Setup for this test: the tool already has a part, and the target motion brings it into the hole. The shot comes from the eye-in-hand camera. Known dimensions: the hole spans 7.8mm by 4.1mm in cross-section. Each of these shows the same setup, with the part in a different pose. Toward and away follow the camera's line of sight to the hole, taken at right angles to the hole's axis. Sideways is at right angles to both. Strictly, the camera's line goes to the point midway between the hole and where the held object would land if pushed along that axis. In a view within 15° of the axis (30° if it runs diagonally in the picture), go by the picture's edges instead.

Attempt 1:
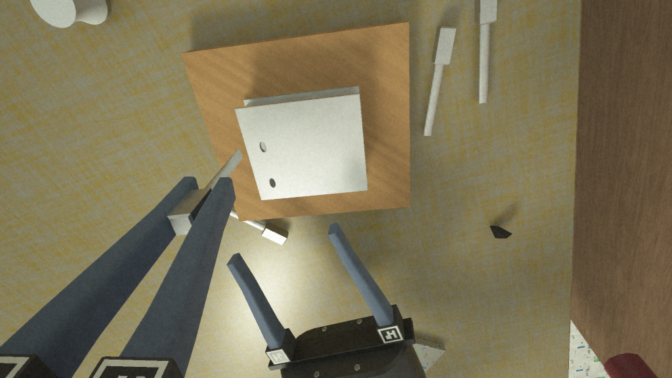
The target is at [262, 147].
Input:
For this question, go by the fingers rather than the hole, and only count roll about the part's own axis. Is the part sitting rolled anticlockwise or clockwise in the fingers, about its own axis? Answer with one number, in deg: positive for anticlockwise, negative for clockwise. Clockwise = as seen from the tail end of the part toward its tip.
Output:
8.9
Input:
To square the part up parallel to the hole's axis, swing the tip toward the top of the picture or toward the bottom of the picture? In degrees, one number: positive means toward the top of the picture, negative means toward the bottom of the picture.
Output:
2.5
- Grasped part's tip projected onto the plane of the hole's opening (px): [249, 140]

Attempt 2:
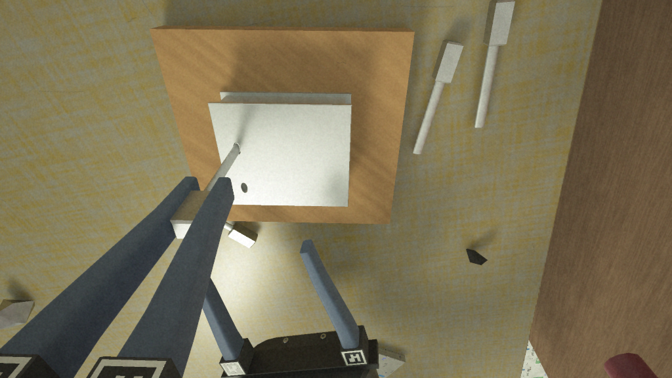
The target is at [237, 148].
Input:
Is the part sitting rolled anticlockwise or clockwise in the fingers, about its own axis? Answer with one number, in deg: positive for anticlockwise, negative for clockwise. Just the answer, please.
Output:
0.0
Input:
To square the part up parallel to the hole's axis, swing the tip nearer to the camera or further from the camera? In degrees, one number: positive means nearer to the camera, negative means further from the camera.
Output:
0.0
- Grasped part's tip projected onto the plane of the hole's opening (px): [237, 148]

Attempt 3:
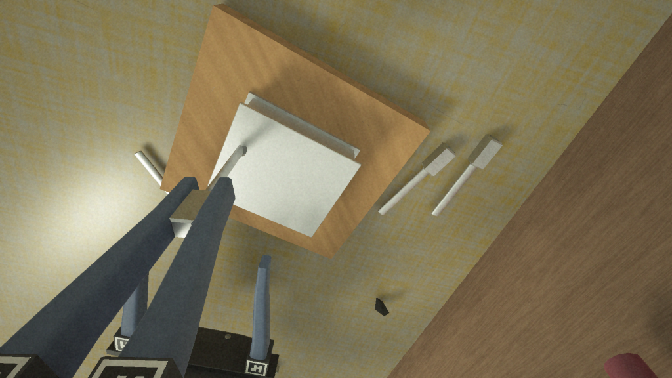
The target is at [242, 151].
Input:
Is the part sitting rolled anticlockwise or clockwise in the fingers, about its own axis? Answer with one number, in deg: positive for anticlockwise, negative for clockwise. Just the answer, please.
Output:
-4.0
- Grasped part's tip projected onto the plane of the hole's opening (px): [241, 148]

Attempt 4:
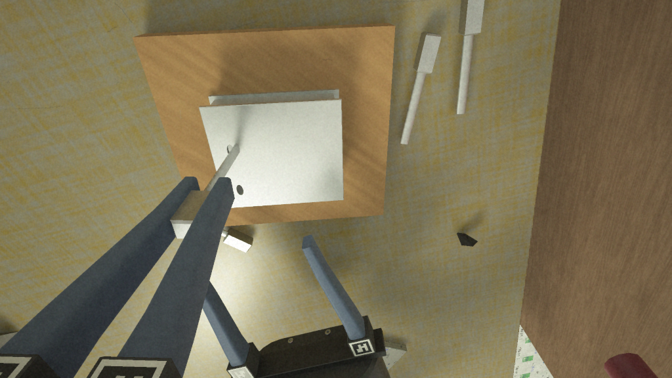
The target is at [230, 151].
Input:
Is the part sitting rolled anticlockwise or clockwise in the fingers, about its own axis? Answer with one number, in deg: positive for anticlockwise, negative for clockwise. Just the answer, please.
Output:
-0.8
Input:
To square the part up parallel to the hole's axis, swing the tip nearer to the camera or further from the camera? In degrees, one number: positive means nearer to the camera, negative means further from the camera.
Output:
-3.5
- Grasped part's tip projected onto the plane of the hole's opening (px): [237, 148]

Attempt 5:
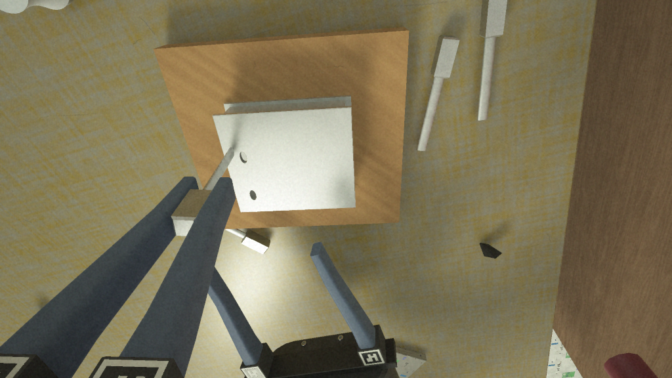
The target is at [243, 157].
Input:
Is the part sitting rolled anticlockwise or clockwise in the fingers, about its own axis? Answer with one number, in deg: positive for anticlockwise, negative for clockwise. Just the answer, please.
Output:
-4.0
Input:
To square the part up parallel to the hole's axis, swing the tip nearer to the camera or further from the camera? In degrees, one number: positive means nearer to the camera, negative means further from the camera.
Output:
4.2
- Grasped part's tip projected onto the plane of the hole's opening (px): [232, 150]

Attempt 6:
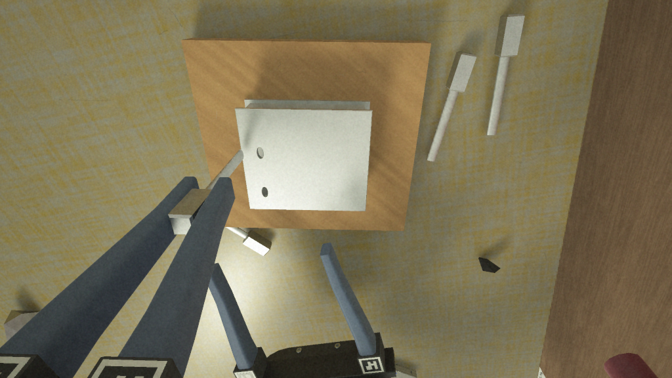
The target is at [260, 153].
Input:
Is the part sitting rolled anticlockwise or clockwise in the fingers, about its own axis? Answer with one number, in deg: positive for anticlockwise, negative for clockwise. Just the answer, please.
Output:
0.0
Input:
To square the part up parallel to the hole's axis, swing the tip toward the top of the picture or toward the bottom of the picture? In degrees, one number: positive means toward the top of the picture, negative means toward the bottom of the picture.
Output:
1.3
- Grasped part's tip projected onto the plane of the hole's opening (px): [243, 151]

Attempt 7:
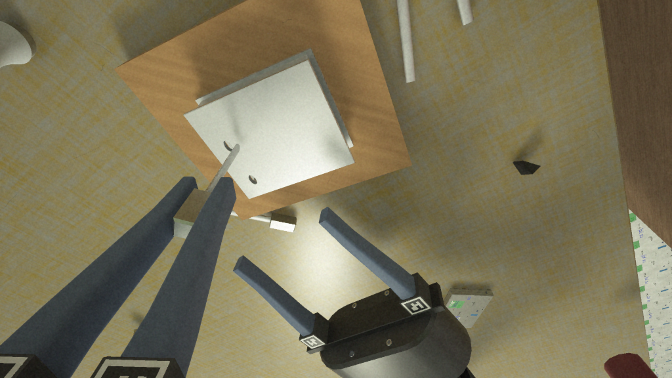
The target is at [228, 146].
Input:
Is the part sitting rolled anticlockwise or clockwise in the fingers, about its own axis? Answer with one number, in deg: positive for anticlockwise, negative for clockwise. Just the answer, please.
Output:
-18.0
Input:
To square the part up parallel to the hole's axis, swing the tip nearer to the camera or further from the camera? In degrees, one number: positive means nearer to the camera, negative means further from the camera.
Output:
3.9
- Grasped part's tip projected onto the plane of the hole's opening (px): [239, 143]

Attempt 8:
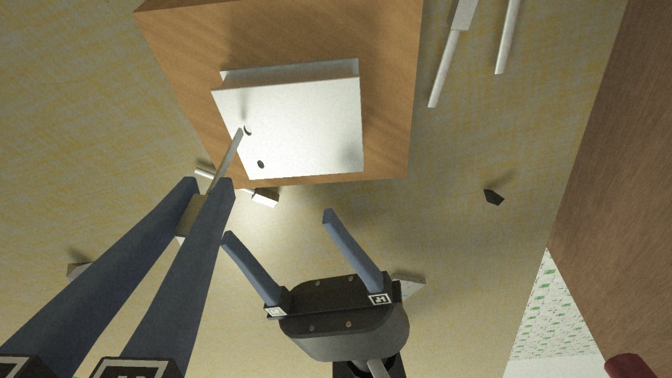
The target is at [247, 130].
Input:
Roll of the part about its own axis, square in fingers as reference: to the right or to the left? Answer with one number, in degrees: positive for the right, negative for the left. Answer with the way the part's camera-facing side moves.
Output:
4.5
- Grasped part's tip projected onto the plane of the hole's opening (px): [242, 126]
